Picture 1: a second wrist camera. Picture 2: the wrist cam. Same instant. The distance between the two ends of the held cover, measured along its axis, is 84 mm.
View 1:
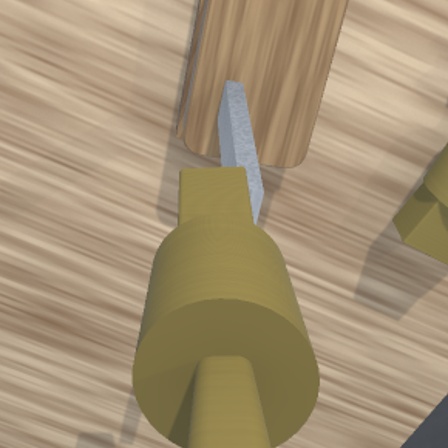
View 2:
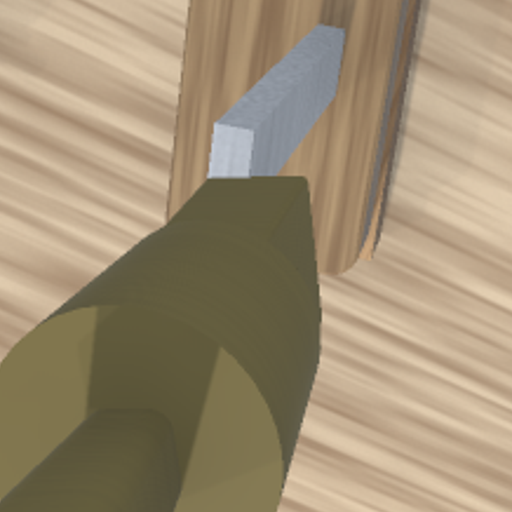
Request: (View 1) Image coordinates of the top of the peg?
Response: (245, 216)
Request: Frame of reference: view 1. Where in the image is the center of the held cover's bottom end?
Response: (214, 212)
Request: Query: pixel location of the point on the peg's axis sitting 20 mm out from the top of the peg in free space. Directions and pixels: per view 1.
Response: (253, 276)
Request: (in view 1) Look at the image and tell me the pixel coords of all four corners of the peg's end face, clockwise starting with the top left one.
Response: (239, 188), (264, 192), (251, 242), (227, 239)
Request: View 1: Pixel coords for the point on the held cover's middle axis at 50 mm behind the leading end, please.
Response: (227, 428)
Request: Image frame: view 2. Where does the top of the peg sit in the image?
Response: (228, 173)
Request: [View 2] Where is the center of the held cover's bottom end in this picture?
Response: (265, 252)
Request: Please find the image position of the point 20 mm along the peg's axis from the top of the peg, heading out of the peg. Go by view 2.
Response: (175, 233)
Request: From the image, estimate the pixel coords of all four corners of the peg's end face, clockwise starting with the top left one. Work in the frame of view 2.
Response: (214, 123), (254, 130), (242, 221), (203, 214)
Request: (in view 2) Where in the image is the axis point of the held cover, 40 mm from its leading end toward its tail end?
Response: (145, 439)
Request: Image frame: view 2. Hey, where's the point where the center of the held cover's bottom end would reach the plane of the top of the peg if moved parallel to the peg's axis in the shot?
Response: (283, 223)
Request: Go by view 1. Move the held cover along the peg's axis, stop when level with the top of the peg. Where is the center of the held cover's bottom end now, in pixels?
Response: (213, 187)
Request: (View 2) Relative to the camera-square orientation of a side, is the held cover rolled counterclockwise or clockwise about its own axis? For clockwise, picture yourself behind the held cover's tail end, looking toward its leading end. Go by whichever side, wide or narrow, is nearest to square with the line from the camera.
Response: Counterclockwise
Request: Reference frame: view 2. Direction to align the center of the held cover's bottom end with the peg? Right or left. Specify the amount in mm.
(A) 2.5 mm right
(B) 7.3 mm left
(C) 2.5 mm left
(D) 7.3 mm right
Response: B
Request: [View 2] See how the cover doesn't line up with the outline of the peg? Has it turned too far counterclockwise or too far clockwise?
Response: counterclockwise
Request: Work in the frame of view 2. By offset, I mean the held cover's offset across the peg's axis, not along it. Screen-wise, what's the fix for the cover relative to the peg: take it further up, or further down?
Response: Take it further up on the screen.
